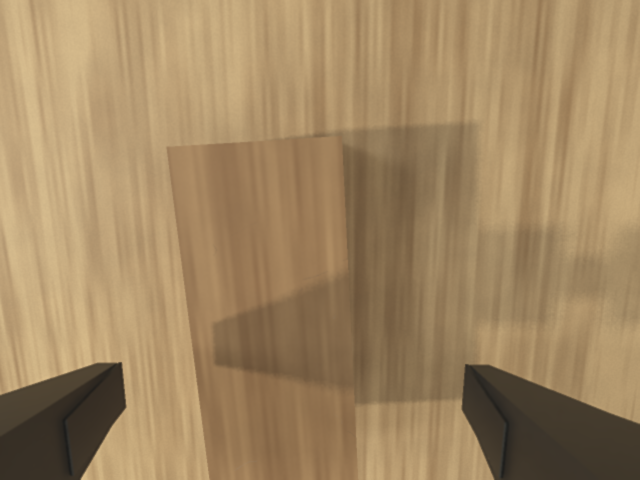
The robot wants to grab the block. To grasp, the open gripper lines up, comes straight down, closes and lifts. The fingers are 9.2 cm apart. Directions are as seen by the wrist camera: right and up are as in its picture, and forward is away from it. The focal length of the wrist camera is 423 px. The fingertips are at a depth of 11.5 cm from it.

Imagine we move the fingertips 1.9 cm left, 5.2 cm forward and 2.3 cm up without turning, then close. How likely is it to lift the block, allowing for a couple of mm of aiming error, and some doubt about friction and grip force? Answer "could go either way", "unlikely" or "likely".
likely

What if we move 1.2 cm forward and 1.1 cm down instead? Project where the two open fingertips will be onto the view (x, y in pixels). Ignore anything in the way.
[143, 407] and [449, 409]

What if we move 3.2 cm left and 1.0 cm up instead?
[6, 347] and [344, 349]

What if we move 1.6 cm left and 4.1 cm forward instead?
[133, 346] and [383, 348]

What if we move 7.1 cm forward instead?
[198, 329] and [408, 330]

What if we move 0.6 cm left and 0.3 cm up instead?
[101, 374] and [439, 376]
